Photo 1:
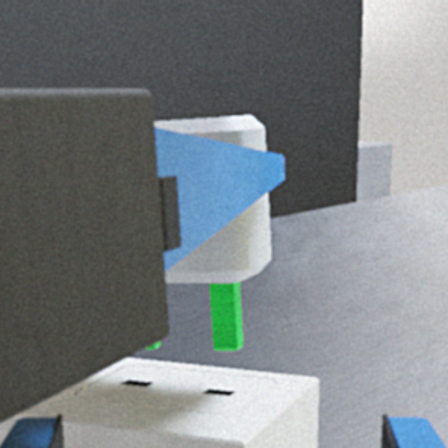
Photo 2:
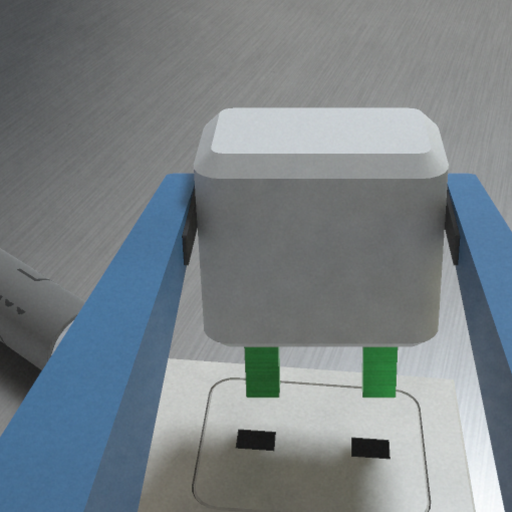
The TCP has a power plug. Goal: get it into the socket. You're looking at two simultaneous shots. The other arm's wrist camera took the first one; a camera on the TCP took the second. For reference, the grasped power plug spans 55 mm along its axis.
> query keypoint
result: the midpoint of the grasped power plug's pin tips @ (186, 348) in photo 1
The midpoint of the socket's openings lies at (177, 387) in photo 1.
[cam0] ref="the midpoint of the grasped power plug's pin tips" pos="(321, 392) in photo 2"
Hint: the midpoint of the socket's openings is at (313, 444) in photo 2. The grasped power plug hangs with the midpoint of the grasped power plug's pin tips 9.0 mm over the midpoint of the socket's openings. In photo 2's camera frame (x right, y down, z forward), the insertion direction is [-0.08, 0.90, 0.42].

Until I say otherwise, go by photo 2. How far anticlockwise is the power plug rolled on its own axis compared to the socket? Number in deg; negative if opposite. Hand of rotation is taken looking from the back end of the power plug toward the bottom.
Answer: 1
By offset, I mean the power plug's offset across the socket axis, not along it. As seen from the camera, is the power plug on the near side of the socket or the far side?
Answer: far
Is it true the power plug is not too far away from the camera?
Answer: No
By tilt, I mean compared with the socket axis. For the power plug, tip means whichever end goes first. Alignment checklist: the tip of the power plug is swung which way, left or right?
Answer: right
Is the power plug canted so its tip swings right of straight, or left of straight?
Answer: Right
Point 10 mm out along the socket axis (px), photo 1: (177, 348)
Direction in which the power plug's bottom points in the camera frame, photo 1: [0.06, 0.98, 0.21]
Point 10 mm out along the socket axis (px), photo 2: (317, 403)
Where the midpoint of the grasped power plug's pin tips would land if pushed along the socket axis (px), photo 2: (317, 428)
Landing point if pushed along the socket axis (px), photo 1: (186, 383)
